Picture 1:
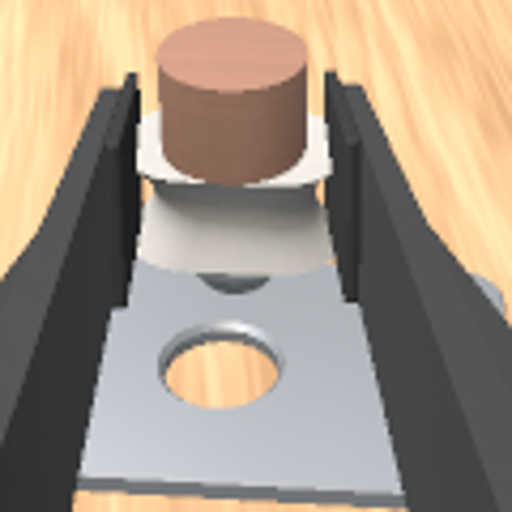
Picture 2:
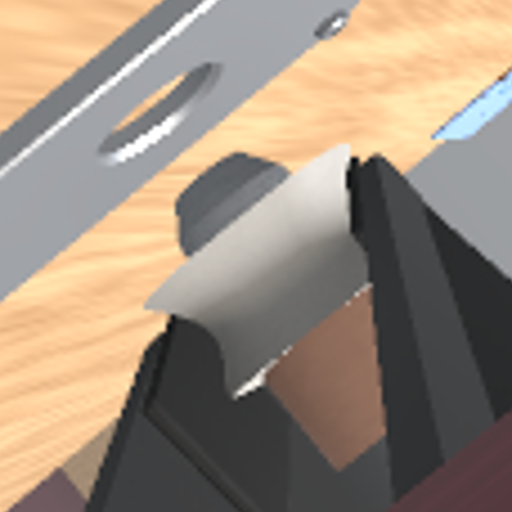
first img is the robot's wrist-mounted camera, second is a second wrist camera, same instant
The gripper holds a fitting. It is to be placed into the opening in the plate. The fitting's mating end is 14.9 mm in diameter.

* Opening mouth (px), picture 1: (221, 363)
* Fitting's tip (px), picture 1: (236, 272)
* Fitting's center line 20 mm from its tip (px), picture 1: (234, 151)
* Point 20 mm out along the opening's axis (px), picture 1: (218, 243)
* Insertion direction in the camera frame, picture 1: [-0.02, 0.83, 0.56]
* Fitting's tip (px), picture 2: (208, 178)
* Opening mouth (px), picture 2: (159, 115)
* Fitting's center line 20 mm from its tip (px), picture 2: (320, 316)
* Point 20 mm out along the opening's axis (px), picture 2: (278, 263)
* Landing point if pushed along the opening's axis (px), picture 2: (173, 134)
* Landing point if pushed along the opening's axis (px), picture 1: (236, 308)
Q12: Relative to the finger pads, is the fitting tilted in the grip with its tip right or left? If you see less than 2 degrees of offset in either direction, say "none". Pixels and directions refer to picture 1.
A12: none
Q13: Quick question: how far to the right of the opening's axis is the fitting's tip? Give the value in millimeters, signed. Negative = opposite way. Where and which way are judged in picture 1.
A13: 2.3
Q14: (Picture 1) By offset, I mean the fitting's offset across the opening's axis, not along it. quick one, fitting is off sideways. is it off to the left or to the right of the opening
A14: to the right
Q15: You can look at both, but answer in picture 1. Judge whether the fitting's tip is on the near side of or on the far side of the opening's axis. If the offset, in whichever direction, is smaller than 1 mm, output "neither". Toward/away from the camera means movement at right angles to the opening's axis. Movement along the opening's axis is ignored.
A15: Far side
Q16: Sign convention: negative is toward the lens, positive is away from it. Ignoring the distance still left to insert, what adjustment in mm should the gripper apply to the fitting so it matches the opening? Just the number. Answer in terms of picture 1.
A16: -11.3
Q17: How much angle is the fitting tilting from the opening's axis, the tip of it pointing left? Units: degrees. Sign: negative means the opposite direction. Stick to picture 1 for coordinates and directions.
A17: 0
